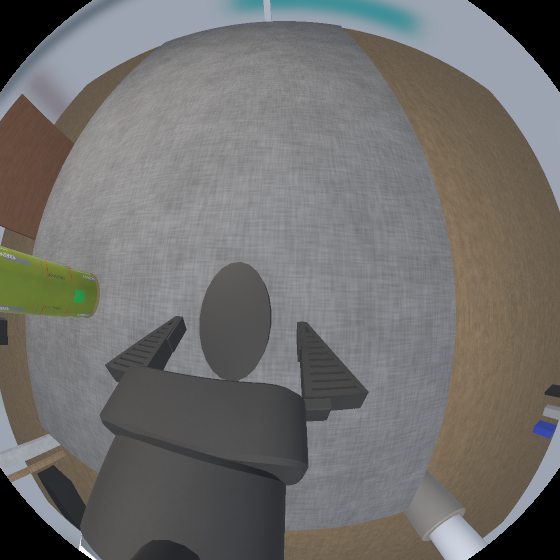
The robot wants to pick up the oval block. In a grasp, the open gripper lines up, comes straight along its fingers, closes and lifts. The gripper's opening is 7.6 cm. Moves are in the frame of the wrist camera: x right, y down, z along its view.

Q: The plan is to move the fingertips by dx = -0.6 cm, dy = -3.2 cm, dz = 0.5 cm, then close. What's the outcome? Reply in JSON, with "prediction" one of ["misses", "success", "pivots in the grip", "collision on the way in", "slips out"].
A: {"prediction": "misses"}

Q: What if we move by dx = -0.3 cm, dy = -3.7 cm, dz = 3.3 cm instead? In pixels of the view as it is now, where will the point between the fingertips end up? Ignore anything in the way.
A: (241, 272)

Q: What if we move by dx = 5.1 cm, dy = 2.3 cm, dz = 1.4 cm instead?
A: (312, 353)

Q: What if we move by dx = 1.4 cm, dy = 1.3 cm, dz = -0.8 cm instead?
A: (258, 350)

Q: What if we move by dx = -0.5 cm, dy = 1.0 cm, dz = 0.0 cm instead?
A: (231, 341)

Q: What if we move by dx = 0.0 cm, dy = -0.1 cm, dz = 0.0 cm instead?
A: (237, 325)
